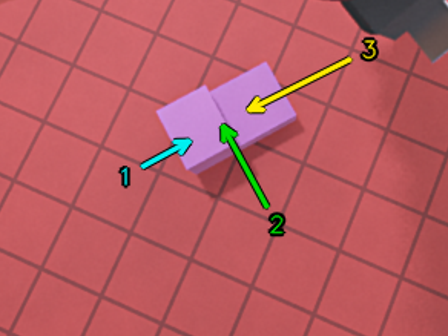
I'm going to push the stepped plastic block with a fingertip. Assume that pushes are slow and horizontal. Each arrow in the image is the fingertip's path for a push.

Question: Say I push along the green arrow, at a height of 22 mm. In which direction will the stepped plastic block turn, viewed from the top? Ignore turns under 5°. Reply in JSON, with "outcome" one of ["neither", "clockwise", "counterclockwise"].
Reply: {"outcome": "neither"}
